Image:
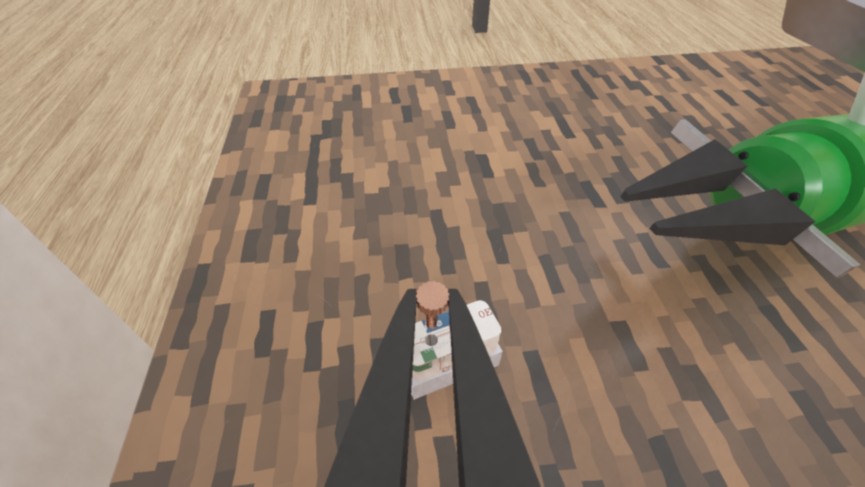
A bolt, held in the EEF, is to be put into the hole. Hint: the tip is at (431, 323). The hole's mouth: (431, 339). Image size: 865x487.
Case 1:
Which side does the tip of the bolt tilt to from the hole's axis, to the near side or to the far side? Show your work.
If it were straight, the bolt would be seen about 31° from end-on
It's seen about 26° from end-on
Its rear end leans 31 - 26 = 5° to the near side, so its tip points to the far side
Answer: far side
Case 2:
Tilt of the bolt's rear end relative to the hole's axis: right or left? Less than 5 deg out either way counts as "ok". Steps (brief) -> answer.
Tip at (431, 323)
20 mm back along its center line: (432, 303)
If it were straight, that would be at (431, 300)
The difference has a component of 1.0 px right
At about 2.24 px/mm, that's 1.0 / 2.24 = 0.4 mm
Its rear end leans asin(0.4 / 20) = 1° that way, so its tip points left
Answer: ok
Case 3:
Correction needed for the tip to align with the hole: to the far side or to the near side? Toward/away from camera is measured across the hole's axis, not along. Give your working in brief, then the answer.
Tip at (431, 323), hole at (431, 339)
Gap along the axis ≈ 10.3 mm
Pushed straight in, it lands at (431, 334)
Its miss has a component of 5.7 px to the far side
Scale that way ≈ 1.8 px/mm
Offset = 5.7 / 1.8 = 3.2 mm
Answer: near side
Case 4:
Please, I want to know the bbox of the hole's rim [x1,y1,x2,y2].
[424, 333, 438, 346]
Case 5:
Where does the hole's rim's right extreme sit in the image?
(438, 339)
